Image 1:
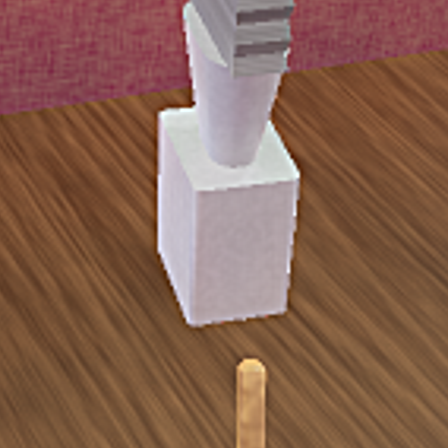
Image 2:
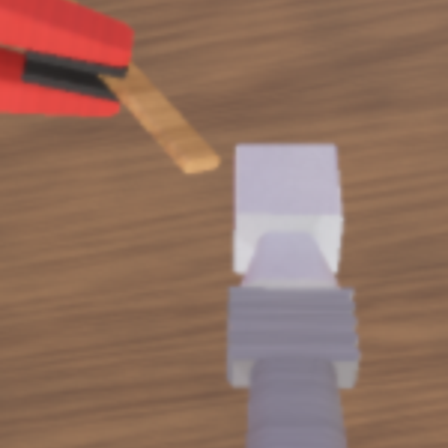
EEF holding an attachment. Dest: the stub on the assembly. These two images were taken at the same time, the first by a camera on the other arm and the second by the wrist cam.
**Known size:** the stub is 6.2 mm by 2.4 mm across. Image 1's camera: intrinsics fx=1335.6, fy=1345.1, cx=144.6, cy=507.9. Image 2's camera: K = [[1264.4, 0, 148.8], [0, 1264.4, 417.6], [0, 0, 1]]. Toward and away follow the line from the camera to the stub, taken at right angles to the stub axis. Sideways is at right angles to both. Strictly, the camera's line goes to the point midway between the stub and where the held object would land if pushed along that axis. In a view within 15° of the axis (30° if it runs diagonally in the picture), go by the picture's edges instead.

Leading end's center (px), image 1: (219,279)
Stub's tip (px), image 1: (251,362)
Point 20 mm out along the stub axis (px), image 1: (251,145)
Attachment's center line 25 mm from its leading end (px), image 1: (233,46)
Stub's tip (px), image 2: (204,167)
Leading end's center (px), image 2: (284,173)
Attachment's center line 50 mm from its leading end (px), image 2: (296,442)
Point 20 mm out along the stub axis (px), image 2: (284,256)
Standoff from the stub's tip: 7 mm
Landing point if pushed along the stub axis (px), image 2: (255,142)
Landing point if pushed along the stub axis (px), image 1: (220,352)
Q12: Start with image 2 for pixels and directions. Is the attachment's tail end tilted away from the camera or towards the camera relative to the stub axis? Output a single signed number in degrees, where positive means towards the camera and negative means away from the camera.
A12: +24.6
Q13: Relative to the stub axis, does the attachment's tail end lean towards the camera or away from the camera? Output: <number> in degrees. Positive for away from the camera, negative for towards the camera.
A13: -24.6
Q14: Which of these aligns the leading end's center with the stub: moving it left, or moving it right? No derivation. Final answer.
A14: Left
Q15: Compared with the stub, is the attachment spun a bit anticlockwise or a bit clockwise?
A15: anticlockwise
